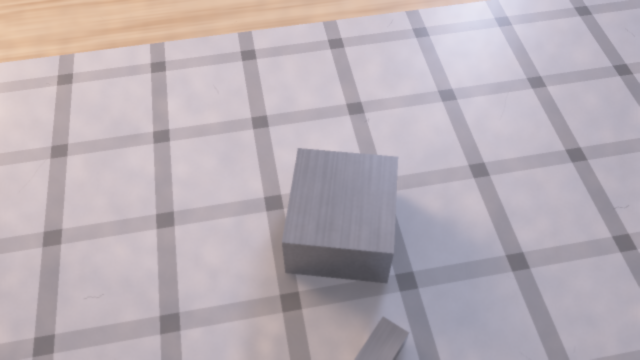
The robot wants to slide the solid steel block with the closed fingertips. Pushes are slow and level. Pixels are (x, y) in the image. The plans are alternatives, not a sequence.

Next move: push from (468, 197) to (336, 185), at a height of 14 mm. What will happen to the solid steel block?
It slides, and turns counterclockwise by about 40° (seen from above).

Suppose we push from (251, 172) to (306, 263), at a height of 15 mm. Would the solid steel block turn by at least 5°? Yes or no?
Yes

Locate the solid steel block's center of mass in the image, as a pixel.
(341, 214)

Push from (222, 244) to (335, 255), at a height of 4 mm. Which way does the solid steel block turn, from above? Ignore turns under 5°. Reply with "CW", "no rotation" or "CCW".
CCW

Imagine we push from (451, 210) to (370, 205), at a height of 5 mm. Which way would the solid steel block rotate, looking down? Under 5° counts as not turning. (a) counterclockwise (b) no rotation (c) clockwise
a

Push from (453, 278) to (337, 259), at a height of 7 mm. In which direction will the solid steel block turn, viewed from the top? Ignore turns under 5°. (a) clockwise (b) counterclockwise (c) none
a

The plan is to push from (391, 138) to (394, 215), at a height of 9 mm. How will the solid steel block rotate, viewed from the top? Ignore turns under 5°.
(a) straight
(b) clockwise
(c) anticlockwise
b
